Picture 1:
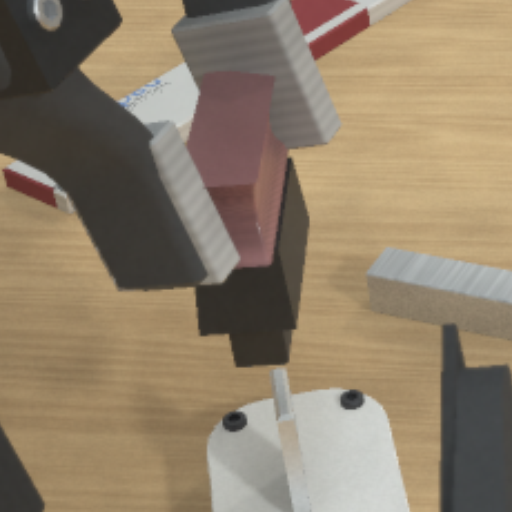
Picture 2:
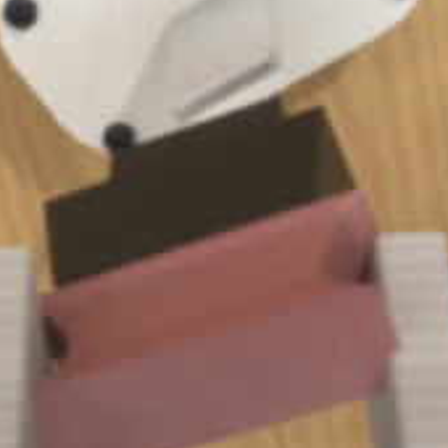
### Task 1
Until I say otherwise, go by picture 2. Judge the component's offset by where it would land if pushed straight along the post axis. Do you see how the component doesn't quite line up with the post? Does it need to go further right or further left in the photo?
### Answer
It needs to go further right.
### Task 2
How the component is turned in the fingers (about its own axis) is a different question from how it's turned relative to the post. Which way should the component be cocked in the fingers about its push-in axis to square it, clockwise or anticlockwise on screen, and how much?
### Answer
clockwise, 20.6°
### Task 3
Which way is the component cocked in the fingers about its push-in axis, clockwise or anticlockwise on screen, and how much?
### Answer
anticlockwise, 20.6°
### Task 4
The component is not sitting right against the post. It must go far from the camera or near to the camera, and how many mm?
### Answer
Near to the camera, by 1.6 mm.
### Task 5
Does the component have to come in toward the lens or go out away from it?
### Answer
in
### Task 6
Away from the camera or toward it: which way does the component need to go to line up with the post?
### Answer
toward
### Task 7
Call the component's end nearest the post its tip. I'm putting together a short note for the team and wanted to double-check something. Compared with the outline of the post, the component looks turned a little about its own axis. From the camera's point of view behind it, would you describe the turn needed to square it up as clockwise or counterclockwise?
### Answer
Counterclockwise
